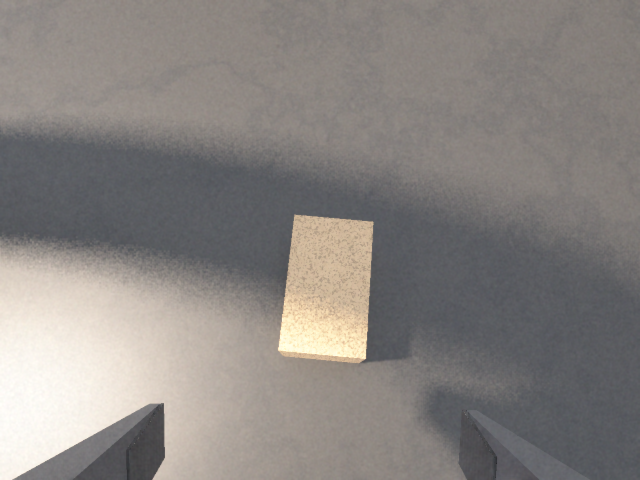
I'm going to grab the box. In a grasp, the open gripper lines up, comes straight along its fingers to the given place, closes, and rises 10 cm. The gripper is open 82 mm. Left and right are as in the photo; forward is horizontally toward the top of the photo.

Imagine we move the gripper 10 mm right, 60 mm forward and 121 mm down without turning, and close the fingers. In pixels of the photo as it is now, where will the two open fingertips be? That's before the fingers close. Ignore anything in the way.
(260, 301) and (402, 304)

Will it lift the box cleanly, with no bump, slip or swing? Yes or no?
Yes

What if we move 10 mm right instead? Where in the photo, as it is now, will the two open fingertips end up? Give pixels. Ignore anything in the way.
(200, 430) and (494, 436)

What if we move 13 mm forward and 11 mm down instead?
(180, 382) and (444, 387)

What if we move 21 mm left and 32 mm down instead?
(131, 422) and (369, 427)

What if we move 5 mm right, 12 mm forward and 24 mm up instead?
(161, 385) and (509, 392)
